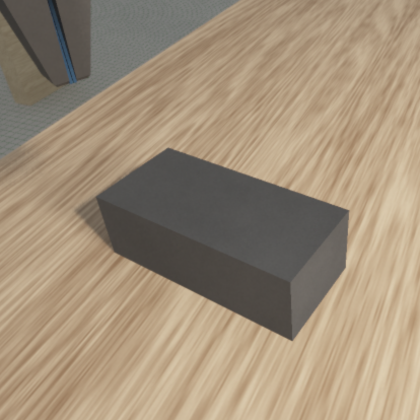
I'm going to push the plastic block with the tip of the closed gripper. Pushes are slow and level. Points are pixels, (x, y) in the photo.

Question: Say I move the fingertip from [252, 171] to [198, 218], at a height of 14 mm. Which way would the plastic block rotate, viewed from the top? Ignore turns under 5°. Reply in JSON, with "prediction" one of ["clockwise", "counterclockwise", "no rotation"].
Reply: {"prediction": "counterclockwise"}
